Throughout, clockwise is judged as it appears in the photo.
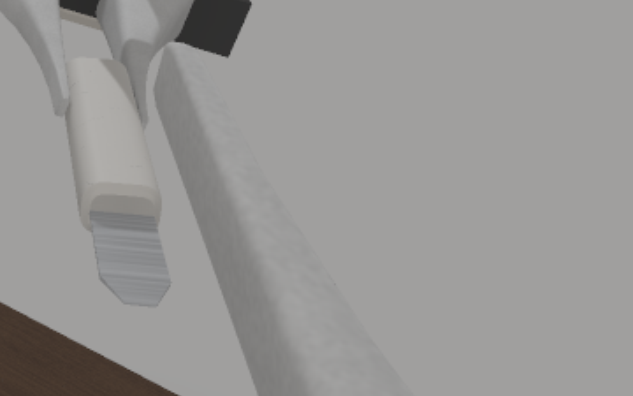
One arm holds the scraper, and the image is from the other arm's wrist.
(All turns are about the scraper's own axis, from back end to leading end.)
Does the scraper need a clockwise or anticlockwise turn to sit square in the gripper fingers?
clockwise
